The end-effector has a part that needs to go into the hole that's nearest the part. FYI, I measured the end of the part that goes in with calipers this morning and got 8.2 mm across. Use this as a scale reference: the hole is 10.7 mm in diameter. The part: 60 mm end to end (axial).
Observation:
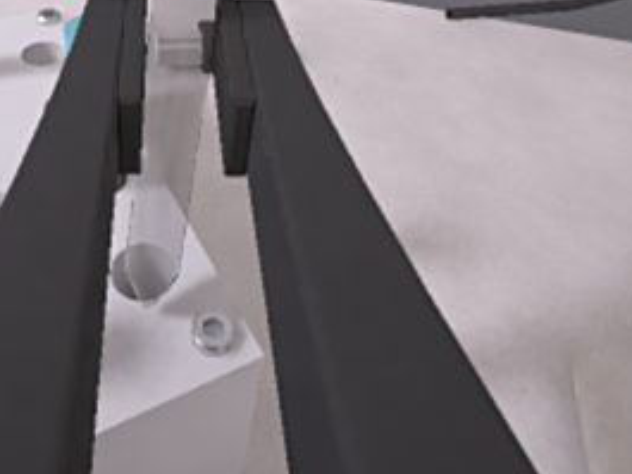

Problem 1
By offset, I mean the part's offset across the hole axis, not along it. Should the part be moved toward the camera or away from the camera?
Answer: away from the camera
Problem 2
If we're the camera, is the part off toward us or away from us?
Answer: toward us
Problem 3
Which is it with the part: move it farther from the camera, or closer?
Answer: Move it farther from the camera, 7.1 mm.
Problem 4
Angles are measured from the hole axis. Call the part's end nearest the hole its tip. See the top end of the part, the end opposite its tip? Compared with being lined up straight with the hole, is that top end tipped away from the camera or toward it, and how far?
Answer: Away from the camera, 7.5 degrees.
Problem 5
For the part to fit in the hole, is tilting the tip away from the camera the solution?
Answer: Yes
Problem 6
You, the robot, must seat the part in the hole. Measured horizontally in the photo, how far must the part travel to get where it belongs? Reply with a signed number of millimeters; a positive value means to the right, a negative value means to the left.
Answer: -0.8 mm
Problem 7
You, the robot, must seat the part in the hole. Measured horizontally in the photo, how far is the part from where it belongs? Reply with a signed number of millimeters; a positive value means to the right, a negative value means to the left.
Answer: +0.8 mm
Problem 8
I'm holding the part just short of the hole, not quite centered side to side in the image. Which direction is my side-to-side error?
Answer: Rightward.
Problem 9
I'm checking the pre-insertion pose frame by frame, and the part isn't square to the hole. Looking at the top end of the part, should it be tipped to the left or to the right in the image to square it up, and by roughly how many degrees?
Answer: To the left, about 4.6°
